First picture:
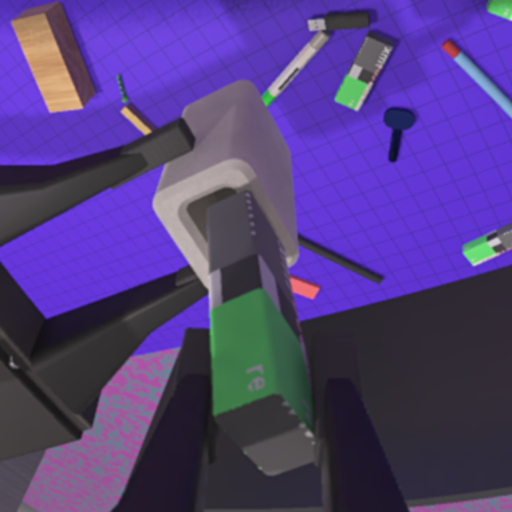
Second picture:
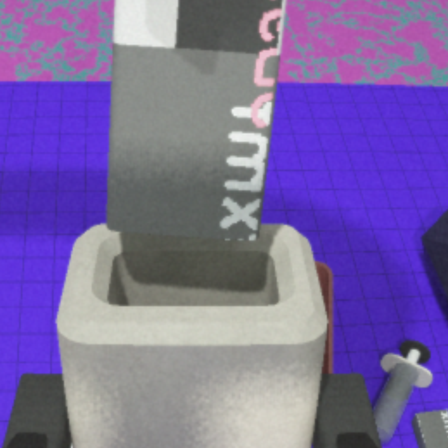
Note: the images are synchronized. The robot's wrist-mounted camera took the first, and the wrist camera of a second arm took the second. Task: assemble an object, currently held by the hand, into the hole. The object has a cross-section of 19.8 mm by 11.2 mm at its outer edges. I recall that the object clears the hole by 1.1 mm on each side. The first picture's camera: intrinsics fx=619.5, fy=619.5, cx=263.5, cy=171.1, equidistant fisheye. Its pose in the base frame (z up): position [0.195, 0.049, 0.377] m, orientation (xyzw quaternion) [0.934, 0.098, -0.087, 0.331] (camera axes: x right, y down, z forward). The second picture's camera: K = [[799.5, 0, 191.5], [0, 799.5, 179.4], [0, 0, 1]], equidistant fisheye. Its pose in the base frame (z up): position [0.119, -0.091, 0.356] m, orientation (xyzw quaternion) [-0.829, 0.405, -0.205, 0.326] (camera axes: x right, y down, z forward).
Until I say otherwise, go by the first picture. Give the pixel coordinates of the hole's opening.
x=228, y=234
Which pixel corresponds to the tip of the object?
x=246, y=230
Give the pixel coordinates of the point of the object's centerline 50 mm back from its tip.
x=267, y=394
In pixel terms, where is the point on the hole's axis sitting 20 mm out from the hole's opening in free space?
x=223, y=284
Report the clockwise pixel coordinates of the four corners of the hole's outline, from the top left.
x=181, y=209, x=231, y=187, x=273, y=257, x=226, y=277
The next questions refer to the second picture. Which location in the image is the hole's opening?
x=193, y=266
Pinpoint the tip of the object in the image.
x=183, y=216
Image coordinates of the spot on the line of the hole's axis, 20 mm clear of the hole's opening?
x=193, y=125
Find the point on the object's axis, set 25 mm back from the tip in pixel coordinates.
x=197, y=33
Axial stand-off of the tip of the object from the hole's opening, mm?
4.2 mm
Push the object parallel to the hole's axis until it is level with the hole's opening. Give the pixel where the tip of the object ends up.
x=183, y=243
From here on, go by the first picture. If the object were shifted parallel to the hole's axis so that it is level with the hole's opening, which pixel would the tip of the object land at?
x=246, y=221
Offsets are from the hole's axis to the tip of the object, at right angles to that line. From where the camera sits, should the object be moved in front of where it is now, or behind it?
behind
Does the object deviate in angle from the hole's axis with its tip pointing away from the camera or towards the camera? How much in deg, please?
towards, 1 degree
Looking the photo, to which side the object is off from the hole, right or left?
Right
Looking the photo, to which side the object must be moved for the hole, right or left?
Left
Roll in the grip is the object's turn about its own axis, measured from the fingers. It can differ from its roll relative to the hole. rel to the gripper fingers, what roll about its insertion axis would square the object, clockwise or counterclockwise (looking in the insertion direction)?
clockwise
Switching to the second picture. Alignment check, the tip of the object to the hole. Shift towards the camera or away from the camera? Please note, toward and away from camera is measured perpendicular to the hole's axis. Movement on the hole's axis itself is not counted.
towards
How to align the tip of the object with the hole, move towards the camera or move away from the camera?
towards
